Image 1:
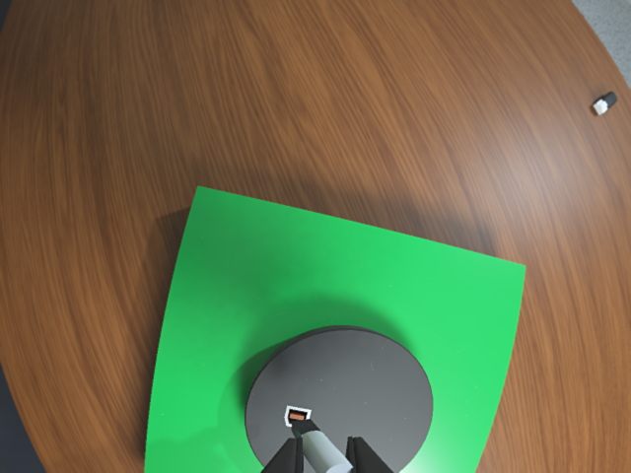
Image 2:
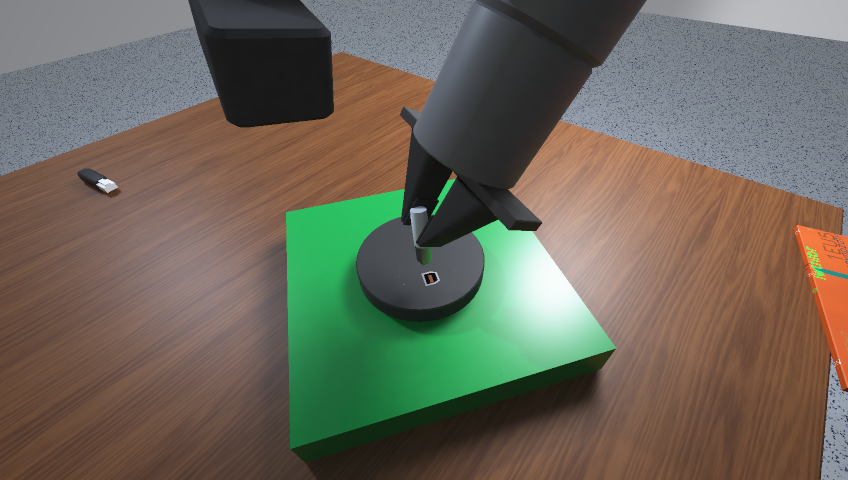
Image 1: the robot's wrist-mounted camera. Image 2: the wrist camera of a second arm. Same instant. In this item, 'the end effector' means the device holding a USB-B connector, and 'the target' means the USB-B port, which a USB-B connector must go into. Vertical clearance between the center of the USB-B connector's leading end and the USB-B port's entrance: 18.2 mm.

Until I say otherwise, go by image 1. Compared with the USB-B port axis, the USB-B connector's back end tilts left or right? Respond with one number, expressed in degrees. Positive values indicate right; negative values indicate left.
17
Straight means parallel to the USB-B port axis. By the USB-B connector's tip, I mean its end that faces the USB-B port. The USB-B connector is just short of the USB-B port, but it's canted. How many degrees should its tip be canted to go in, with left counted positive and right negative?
-17°
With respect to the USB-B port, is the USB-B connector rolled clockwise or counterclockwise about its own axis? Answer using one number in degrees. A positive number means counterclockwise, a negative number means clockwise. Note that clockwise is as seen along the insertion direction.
13
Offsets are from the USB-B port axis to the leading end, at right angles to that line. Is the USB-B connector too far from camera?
No
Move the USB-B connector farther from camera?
Yes
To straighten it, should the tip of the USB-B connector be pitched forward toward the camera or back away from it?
The tip should be pitched back away from the camera.
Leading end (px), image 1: (300, 427)
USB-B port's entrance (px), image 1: (296, 417)
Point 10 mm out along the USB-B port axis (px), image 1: (297, 426)
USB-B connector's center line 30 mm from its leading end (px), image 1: (331, 466)
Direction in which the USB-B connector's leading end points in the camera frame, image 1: [-0.37, 0.07, 0.93]
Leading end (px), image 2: (424, 261)
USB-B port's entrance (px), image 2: (430, 278)
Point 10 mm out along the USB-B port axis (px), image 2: (430, 268)
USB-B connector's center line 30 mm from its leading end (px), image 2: (419, 218)
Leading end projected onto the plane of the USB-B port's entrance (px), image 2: (425, 278)
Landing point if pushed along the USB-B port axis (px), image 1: (299, 410)
